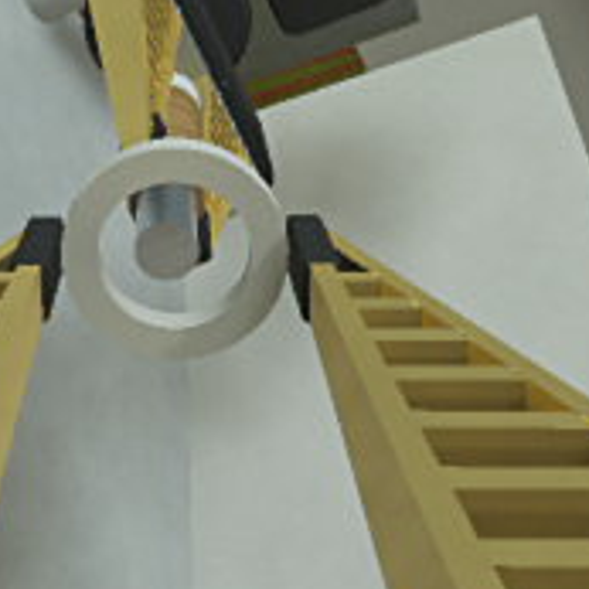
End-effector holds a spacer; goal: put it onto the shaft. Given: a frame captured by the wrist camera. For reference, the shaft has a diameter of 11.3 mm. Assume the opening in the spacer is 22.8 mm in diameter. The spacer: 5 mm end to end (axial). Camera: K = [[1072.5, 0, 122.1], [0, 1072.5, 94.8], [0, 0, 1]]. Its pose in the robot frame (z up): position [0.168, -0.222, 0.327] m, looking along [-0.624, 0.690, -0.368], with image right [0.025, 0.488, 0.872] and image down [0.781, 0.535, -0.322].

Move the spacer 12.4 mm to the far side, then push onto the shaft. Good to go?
No. Tilt the spacer's rear end 3° to the far side, pivoting on its leading end. Then make that move, and guide it straight on.

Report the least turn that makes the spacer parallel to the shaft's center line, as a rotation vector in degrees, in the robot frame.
[0, 1, 3]

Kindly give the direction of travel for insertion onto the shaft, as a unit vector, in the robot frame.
[-0.82, 0.53, -0.22]

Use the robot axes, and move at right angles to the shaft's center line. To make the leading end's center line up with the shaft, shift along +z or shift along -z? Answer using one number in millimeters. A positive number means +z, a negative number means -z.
-6.1
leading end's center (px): (174, 243)
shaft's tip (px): (166, 251)
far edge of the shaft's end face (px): (166, 280)
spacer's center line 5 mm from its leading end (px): (174, 256)
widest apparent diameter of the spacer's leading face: 220 px
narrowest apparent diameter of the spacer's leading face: 205 px
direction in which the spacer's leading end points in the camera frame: [0.05, -0.24, 0.97]
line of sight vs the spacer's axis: 22°
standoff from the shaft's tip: 23.8 mm
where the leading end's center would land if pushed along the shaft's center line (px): (173, 185)
